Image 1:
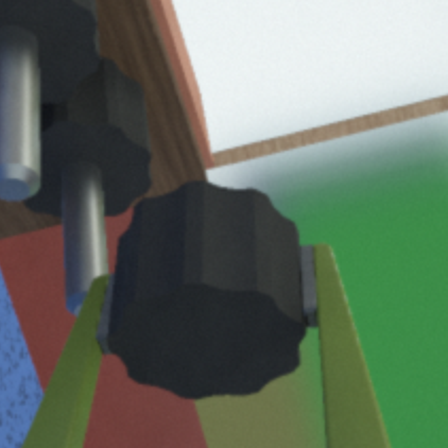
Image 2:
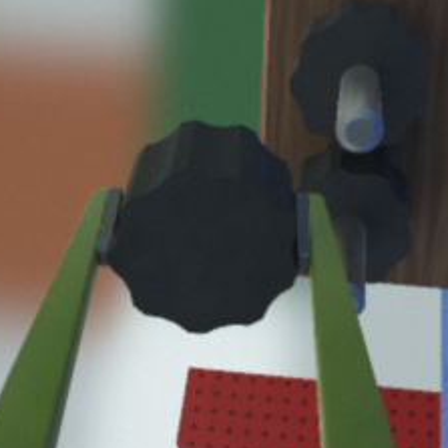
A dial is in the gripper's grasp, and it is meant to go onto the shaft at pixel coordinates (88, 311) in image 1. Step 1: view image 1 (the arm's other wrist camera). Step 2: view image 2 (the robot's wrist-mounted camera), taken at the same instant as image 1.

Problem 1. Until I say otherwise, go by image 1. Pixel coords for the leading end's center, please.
[209, 244]

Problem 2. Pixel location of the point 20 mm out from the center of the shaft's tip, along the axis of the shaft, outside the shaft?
[93, 409]

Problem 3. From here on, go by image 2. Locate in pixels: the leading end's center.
[210, 196]

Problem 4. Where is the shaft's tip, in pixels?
[359, 132]

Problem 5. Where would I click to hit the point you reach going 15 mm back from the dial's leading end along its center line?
[206, 239]

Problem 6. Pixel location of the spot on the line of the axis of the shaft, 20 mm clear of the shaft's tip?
[359, 173]

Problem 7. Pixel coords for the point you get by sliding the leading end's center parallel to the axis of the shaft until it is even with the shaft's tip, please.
[213, 192]

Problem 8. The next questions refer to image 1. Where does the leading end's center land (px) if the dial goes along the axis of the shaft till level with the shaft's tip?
[207, 234]

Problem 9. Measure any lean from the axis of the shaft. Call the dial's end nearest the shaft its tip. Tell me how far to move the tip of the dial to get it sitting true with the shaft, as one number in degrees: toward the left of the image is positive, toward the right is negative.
8°

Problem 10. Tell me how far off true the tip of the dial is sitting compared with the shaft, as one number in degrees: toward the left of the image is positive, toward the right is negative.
-8°

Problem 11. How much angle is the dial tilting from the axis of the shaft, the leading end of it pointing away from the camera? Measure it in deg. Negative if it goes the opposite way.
3

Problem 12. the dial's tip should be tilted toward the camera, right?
yes

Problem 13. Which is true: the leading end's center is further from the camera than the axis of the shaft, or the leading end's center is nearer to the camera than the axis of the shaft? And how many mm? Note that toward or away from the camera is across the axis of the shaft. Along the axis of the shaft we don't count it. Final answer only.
nearer, 18.1 mm
